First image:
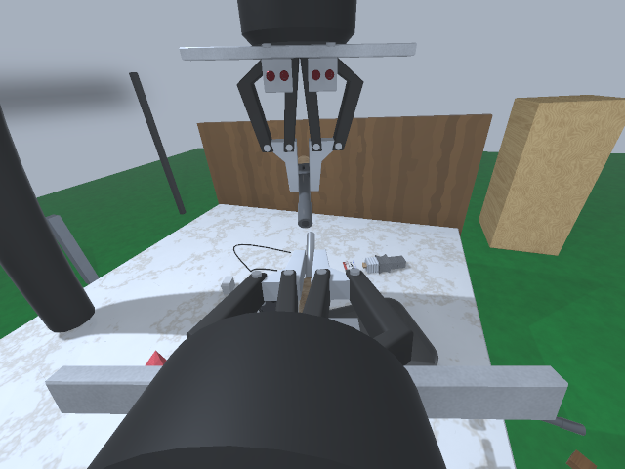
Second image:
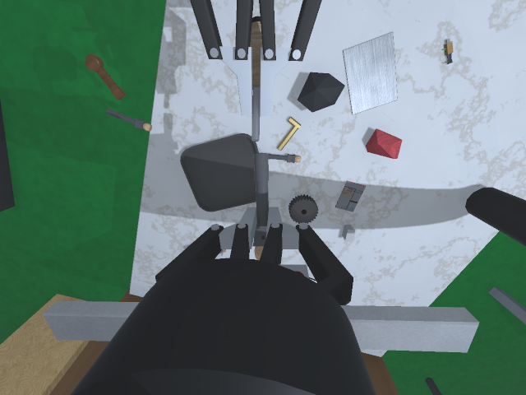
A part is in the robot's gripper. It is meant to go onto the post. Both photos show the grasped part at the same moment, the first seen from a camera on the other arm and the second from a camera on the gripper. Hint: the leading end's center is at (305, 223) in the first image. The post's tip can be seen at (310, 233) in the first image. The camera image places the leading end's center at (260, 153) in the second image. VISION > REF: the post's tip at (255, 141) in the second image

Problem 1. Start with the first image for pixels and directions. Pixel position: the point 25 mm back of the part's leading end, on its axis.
(304, 198)

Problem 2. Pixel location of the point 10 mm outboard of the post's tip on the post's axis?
(311, 221)

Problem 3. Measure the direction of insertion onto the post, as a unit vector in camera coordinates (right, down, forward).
[-0.02, 0.76, -0.65]

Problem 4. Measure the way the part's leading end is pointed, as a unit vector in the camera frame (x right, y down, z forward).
[0.04, 0.76, -0.65]

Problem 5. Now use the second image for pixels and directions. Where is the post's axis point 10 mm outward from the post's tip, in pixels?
(255, 156)

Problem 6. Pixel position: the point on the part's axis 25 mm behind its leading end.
(262, 191)

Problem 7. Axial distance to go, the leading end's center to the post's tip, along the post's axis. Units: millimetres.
8.4 mm

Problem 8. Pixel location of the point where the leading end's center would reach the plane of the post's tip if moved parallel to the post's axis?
(261, 141)

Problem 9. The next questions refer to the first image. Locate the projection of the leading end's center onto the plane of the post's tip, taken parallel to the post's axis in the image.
(304, 233)

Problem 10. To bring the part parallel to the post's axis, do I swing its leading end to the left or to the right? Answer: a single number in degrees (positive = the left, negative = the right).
+3

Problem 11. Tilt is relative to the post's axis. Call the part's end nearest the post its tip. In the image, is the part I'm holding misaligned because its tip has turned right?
Yes

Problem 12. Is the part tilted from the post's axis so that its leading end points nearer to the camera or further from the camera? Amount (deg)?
0°
